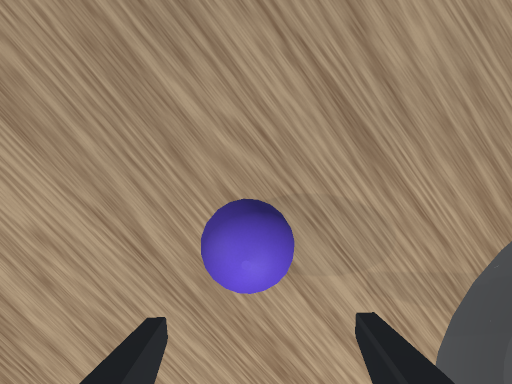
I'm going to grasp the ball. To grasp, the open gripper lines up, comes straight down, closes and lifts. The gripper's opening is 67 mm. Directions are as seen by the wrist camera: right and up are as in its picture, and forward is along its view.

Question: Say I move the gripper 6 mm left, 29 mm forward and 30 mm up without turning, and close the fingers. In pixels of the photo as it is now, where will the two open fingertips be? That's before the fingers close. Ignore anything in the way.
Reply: [171, 234] and [322, 230]

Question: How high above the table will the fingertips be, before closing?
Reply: 24 mm

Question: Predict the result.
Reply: It's held firmly, and lifts cleanly.

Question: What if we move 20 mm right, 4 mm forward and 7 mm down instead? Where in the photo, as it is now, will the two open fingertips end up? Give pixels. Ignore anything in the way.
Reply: [225, 341] and [407, 337]

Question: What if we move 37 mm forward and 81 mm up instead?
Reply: [188, 122] and [331, 119]

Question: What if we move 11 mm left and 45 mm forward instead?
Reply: [170, 290] and [306, 287]
